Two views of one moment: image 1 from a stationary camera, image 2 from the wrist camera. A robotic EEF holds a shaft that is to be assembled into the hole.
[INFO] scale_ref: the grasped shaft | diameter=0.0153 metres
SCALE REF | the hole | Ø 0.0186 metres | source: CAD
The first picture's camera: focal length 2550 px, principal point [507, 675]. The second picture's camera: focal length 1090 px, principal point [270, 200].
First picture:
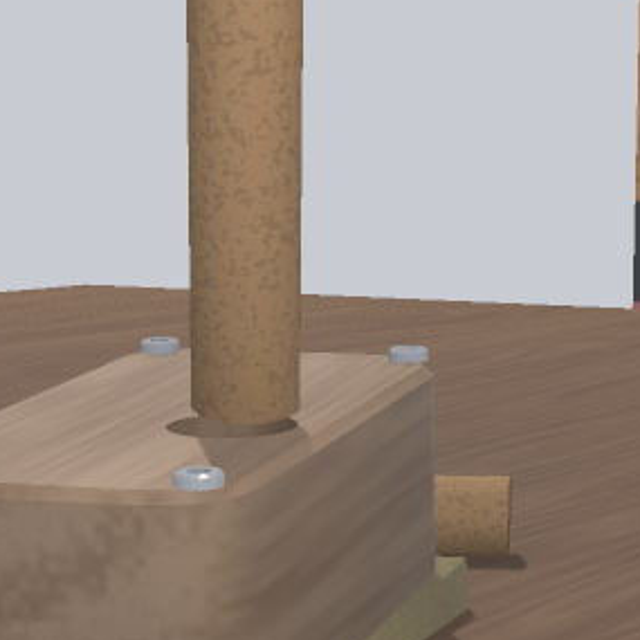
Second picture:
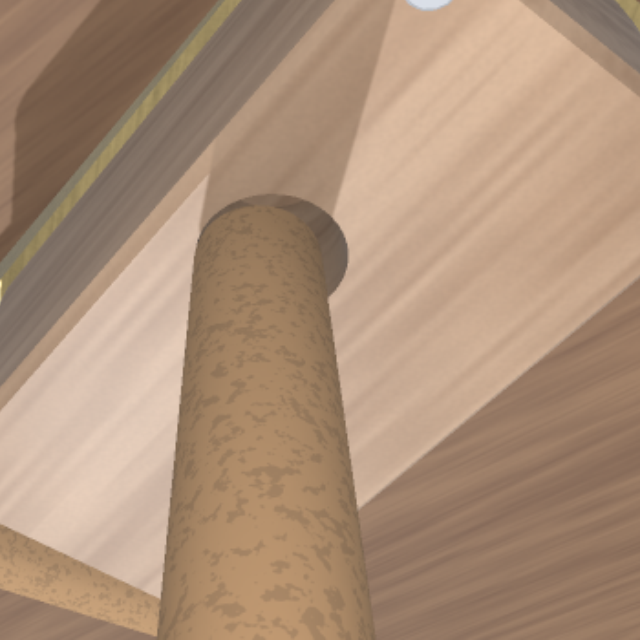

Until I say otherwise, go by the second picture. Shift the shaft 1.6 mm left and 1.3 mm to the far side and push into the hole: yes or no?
No. That move goes the wrong way. Tilt the shaft's rear end 10 degrees to the far side, pivoting on its tip. Shift the shaft 1.6 mm right and 1.3 mm to the far side. Then push it straight in.
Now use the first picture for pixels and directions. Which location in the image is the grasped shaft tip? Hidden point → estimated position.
[245, 405]
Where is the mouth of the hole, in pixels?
[232, 425]
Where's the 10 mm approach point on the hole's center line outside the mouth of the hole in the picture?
[229, 355]
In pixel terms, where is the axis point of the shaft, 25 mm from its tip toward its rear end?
[245, 232]
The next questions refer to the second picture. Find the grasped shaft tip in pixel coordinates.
[258, 263]
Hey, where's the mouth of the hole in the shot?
[271, 258]
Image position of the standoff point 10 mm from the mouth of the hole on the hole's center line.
[272, 310]
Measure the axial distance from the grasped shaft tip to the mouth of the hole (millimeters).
3.0
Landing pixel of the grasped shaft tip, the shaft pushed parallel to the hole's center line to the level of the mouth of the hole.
[258, 249]
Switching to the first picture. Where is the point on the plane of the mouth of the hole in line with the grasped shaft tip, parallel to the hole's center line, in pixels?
[246, 426]
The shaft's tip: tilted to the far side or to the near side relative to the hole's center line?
Far side
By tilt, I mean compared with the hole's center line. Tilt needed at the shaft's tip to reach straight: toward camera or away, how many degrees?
Toward, 10°
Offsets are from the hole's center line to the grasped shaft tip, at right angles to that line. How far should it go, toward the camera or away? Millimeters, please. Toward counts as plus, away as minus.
-0.8 mm
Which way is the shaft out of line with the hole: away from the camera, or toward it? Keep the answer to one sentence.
It is out of line toward the camera.
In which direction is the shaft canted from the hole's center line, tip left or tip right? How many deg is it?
2 degrees left
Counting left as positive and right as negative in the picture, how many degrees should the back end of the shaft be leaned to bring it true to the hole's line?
2°
